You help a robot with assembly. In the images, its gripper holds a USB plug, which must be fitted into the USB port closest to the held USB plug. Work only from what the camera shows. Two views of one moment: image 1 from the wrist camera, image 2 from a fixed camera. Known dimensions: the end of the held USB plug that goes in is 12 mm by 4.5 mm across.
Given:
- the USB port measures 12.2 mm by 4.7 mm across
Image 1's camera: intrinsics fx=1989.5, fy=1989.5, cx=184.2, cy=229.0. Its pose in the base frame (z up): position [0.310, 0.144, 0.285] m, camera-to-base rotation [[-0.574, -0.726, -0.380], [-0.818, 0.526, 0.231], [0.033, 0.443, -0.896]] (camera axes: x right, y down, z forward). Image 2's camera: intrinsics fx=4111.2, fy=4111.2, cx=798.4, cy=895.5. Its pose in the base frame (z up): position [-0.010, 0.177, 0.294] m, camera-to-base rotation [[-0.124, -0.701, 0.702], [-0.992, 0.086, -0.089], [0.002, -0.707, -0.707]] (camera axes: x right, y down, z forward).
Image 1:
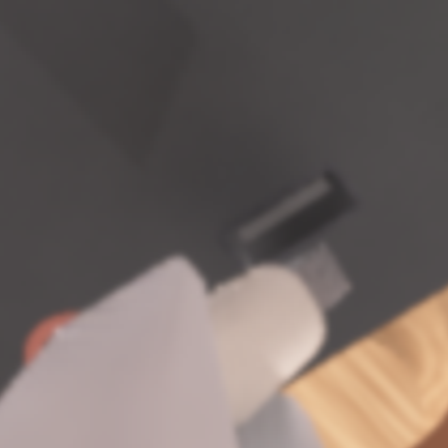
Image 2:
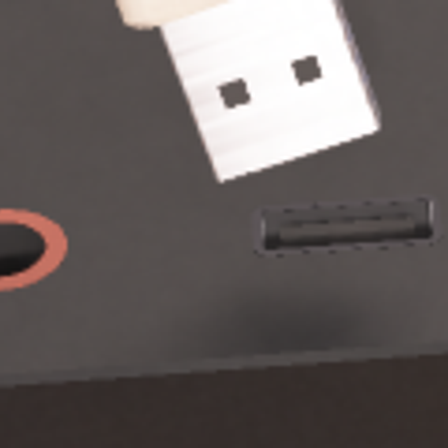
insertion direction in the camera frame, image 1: [-0.03, -0.44, 0.90]

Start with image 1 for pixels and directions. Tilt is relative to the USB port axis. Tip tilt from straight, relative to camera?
13° away from the camera.

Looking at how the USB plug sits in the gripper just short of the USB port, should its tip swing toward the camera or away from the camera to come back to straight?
Its tip should swing 13° toward the camera.

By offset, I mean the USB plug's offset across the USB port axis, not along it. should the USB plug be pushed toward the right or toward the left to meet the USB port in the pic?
toward the right
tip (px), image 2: (300, 151)
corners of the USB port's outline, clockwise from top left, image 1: (221, 237), (331, 167), (358, 204), (250, 273)
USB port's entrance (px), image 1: (290, 221)
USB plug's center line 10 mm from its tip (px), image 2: (250, 15)
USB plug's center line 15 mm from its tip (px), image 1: (223, 347)
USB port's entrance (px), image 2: (346, 225)
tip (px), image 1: (284, 292)
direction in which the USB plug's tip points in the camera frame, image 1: [0.39, -0.28, 0.88]

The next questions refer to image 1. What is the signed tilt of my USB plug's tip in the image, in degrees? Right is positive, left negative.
23°

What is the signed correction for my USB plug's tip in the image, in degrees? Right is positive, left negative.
-23°
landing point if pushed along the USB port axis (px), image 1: (278, 252)
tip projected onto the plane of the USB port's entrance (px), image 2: (310, 245)

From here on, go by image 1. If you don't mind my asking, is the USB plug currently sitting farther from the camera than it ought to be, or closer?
farther

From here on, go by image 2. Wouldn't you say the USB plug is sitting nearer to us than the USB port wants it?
Yes

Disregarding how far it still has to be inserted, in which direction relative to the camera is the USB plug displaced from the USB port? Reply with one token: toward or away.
toward
